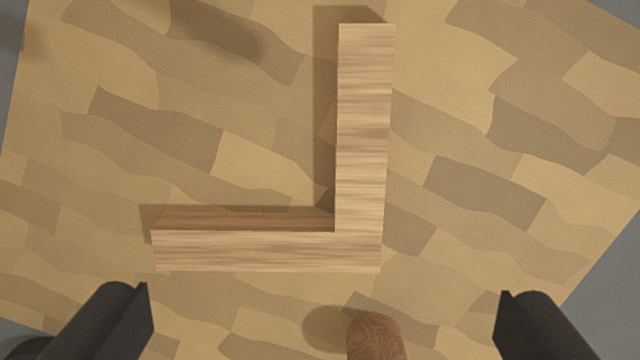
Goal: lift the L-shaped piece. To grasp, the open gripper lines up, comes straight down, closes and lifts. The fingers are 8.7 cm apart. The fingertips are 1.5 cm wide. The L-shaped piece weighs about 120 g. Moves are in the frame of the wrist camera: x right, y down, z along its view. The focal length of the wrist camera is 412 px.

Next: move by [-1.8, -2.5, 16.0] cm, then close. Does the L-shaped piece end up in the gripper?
No.
